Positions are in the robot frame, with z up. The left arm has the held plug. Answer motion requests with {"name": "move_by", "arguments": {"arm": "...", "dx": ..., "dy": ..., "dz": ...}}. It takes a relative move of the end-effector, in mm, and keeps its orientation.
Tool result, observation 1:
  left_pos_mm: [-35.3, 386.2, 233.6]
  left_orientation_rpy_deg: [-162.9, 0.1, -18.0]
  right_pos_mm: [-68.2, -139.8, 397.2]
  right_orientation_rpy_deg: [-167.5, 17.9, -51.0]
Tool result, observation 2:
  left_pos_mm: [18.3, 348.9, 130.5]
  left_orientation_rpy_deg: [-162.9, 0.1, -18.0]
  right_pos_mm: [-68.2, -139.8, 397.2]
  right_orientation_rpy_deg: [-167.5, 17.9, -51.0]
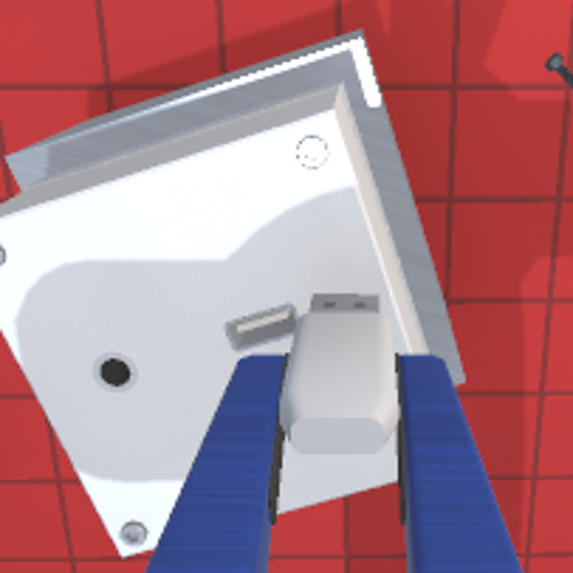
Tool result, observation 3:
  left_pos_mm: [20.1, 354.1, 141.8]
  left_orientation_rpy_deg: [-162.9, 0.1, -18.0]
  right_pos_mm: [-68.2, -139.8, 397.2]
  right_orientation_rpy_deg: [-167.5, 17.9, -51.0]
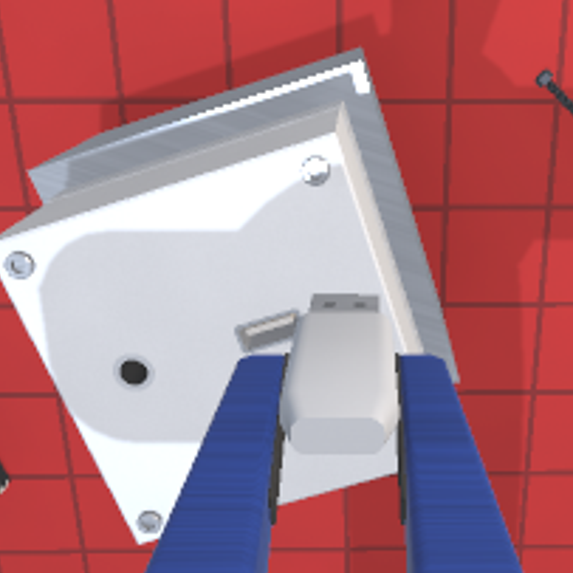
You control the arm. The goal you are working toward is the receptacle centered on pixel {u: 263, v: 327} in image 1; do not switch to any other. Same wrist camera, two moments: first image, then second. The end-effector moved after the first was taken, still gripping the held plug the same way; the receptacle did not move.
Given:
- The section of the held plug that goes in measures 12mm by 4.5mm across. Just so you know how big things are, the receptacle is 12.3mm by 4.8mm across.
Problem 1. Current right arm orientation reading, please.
[-167.5, 17.9, -51.0]
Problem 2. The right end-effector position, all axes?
[-68.2, -139.8, 397.2]
